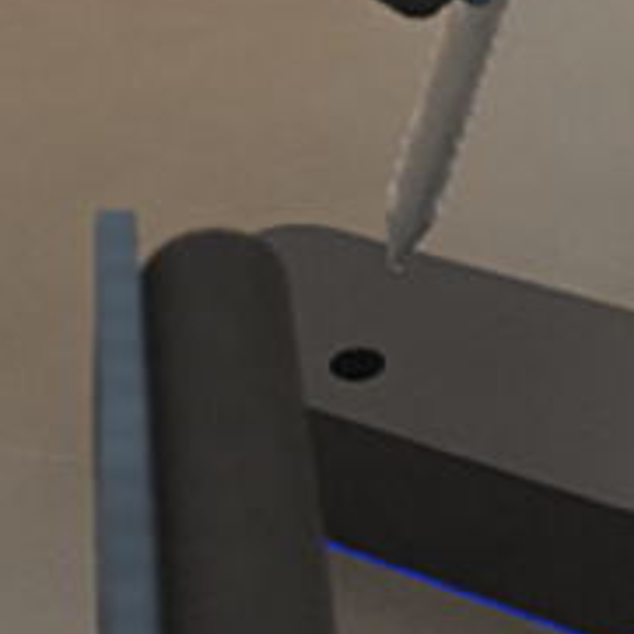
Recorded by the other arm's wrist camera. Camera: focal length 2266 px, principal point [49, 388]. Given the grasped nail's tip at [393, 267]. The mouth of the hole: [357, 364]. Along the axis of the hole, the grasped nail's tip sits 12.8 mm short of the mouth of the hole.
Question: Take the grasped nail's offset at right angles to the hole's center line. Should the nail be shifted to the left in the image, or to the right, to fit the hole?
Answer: It should be shifted to the left.
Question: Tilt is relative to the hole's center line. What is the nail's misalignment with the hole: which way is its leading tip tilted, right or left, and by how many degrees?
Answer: Left, 16 degrees
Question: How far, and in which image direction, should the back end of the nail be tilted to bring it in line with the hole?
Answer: 16° to the left
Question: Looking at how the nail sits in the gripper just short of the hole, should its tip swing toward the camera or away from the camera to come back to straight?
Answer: Its tip should swing 10° toward the camera.
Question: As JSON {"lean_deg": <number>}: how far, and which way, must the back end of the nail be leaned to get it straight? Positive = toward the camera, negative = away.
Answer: {"lean_deg": -10}
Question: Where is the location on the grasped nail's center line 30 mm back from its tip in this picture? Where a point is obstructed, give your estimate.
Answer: [459, 62]
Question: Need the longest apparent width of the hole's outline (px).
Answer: 57 px
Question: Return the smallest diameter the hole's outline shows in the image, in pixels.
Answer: 34 px
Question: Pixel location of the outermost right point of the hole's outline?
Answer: [385, 362]
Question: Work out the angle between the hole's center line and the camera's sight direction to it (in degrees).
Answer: 53°
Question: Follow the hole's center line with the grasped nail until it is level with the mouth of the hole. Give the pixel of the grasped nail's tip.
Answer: [399, 358]
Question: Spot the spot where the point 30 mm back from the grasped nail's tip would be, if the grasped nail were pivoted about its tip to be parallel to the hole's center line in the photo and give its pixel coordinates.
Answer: [377, 31]
